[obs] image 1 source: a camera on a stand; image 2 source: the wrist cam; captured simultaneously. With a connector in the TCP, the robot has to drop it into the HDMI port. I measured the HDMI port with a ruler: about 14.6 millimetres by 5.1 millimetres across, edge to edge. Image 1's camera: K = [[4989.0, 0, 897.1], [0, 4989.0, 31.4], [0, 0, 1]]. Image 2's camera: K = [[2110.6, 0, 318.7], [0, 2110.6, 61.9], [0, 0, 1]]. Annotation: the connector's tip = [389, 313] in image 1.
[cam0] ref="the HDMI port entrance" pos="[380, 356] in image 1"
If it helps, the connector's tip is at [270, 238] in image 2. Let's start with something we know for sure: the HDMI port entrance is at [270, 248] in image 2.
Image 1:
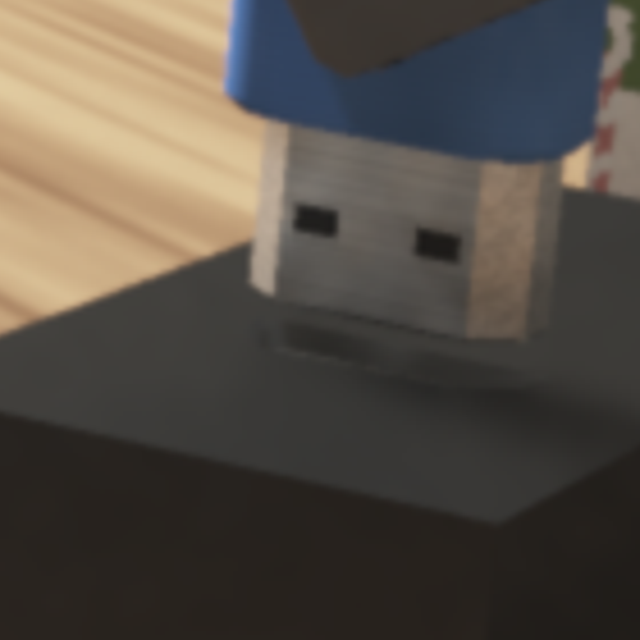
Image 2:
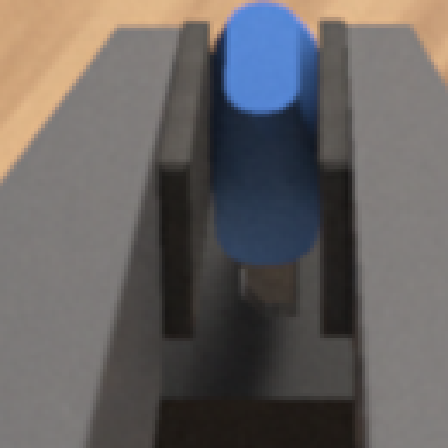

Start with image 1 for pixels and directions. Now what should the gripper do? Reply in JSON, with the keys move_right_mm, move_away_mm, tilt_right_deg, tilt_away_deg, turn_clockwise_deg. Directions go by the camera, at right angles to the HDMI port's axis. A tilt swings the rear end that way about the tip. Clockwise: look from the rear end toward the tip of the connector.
{"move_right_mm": -0.2, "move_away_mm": 0.1, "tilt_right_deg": 0, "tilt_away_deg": 1, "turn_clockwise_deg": 0}
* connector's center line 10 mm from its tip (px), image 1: [409, 103]
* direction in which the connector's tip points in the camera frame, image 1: [-0.11, 0.97, 0.19]
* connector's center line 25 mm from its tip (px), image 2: [263, 75]
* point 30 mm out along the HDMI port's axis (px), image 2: [265, 51]
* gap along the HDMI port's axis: 2.1 mm
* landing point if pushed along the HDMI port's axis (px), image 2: [270, 250]
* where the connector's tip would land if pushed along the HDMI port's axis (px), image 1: [384, 357]
